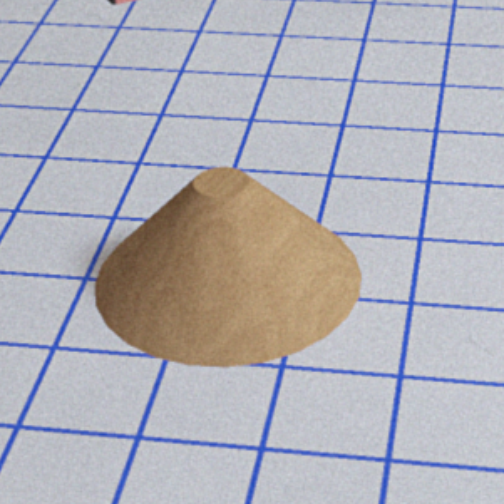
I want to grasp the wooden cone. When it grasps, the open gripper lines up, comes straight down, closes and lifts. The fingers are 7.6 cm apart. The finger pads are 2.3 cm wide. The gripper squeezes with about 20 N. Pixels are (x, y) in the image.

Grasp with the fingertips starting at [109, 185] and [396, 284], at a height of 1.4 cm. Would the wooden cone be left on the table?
Yes.
